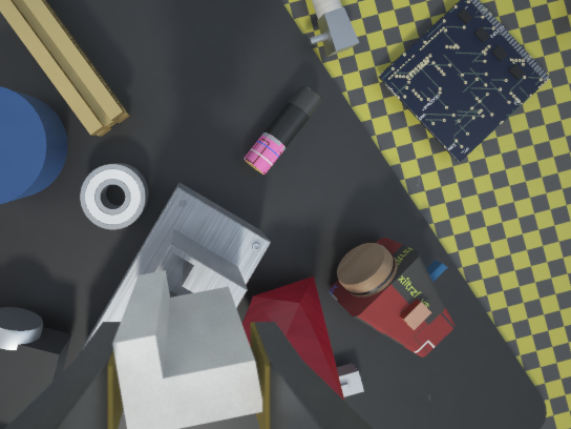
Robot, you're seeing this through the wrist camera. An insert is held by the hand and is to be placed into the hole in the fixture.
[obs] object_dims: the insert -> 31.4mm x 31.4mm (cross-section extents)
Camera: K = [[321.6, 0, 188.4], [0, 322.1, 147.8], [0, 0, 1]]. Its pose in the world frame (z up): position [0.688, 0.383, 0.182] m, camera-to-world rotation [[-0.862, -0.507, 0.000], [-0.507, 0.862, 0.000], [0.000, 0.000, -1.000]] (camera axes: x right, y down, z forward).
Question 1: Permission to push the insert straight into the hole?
No. Turn the insert 40.6° clockwise, as seen from its back end. Move the insert 0.9 mm to the left and 5.7 mm away from the viewer. Then slide it straight in.
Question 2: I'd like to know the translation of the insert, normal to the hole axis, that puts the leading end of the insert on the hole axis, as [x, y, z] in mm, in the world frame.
[-2.1, 5.4, 0.0]
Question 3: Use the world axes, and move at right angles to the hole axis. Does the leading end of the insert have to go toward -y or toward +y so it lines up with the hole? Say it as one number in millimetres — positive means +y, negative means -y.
5.4
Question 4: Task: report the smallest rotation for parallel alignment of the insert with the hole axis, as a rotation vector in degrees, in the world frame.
[-2, 0, 0]
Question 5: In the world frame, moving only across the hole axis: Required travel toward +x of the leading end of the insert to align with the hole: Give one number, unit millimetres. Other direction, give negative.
-2.1
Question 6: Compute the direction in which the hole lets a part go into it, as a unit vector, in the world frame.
[0.00, 0.00, -1.00]
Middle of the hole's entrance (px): (186, 305)
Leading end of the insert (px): (188, 310)
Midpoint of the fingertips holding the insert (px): (188, 356)
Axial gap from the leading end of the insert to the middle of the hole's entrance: 15.2 mm
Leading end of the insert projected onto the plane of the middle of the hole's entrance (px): (188, 291)
